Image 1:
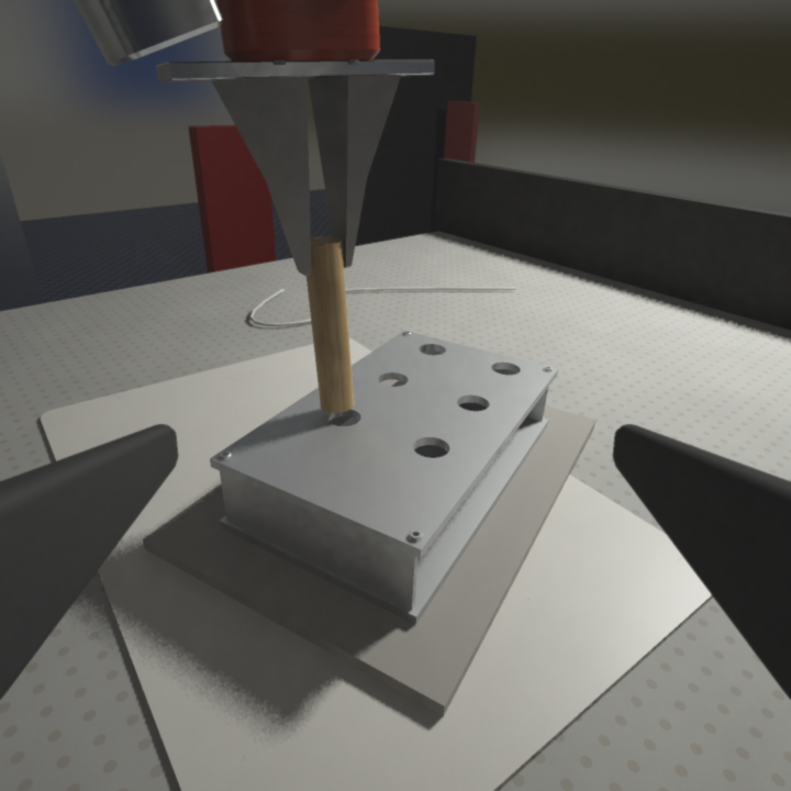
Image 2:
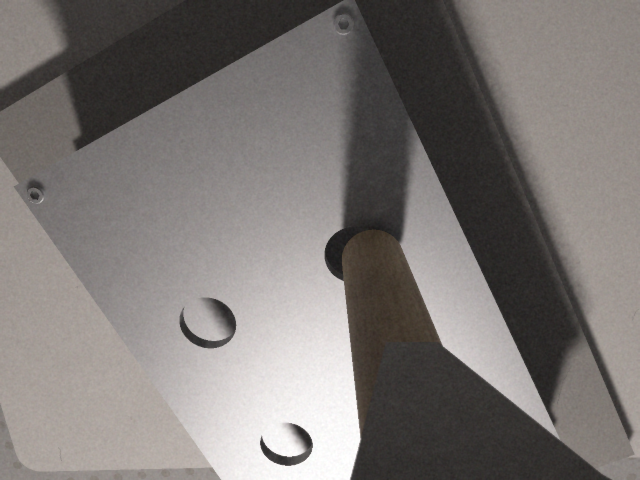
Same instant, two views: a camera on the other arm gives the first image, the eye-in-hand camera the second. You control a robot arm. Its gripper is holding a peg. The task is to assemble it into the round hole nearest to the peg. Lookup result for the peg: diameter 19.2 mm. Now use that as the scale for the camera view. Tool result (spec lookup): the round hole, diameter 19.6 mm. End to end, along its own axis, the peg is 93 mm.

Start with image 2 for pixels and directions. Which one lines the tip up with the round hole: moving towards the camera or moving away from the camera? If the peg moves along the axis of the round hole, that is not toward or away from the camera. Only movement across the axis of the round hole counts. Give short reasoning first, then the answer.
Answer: Image 2: tip at (372,259), round hole at (354,255)
Image 1: tip at (337,404), round hole at (343,417)
Let g be the gap along the axis, d the offset away from image 2's camera, and s the offset to the right in image 2
s ≈ 5.6 mm
In image 2 it looks 1.3 mm out along the axis: 0.37 g + 0.93 d - 0.04 s = 1.3
In image 1 it looks 7.2 mm out along the axis: 0.85 g + 0.27 d + 0.44 s = 7.2
Solving: g = 5.8 mm, d = -0.7 mm
Answer: Away
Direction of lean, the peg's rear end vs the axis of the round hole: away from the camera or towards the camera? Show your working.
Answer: If it were straight, the peg would be seen about 22° from end-on
It's seen about 20° from end-on
Its rear end leans 22 - 20 = 2° towards the camera, so its tip points away from the camera
Answer: Towards
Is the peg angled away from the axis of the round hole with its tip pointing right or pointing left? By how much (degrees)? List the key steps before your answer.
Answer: Tip at (372,259)
50 mm back along its center line: (391,332)
If it were straight, that would be at (379,341)
The difference has a component of 12.0 px right
At about 4.38 px/mm, that's 12.0 / 4.38 = 2.7 mm
Its rear end leans asin(2.7 / 50) = 3° that way, so its tip points left
Answer: Left, 3°
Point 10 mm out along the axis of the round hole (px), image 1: (343,402)
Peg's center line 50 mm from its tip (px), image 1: (329,322)
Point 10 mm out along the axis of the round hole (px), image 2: (354,267)
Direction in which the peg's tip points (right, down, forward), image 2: [0.00, -0.31, 0.95]
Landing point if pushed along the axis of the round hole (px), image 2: (372,252)
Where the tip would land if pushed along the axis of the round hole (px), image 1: (337,413)
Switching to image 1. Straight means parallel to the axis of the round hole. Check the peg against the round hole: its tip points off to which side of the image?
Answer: Right
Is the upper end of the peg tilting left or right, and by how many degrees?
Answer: Left, 4 degrees
